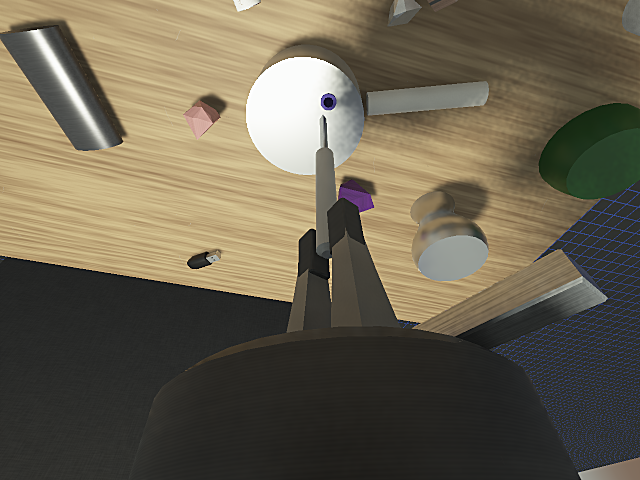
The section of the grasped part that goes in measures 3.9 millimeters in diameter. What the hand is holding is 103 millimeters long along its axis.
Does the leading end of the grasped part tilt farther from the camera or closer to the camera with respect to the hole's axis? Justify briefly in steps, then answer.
If it were straight, the grasped part would be seen about 21° from end-on
It's seen about 26° from end-on
Its rear end leans 26 - 21 = 5° farther from the camera, so its leading end points closer to the camera
Answer: Closer
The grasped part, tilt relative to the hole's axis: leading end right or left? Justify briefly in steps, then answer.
Leading end at (322, 115)
50 mm back along its center line: (324, 166)
If it were straight, that would be at (321, 157)
The difference has a component of 3.6 px right
At about 2.16 px/mm, that's 3.6 / 2.16 = 1.7 mm
Its rear end leans asin(1.7 / 50) = 2° that way, so its leading end points left
Answer: Left
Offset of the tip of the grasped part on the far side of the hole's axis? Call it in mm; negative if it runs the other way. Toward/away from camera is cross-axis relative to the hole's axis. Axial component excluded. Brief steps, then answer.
Leading end at (322, 115), hole at (328, 102)
Gap along the axis ≈ 9.6 mm
Pushed straight in, it lands at (323, 108)
Its miss has a component of 6.4 px farther from the camera
Scale that way ≈ 1.72 px/mm
Offset = 6.4 / 1.72 = 3.7 mm
Answer: 3.7
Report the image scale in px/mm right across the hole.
1.7
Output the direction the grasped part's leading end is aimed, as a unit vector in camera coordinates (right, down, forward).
[-0.01, -0.75, 0.66]
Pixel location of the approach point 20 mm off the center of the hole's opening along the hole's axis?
(328, 115)
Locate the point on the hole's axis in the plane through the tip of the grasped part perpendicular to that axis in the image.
(328, 108)
